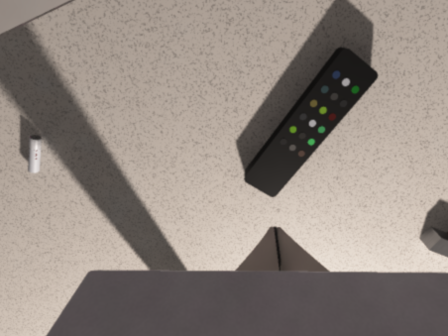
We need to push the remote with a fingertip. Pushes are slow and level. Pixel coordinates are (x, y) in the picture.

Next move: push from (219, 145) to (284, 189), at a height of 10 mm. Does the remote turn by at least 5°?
Yes.
